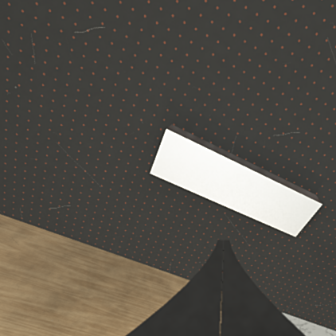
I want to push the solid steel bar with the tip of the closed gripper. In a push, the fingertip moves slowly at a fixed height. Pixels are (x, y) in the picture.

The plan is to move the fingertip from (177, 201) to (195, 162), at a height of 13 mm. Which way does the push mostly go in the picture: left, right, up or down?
up

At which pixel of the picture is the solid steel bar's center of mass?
(238, 184)

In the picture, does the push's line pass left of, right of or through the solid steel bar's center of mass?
Left of it

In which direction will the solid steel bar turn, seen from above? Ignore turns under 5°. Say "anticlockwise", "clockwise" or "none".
clockwise
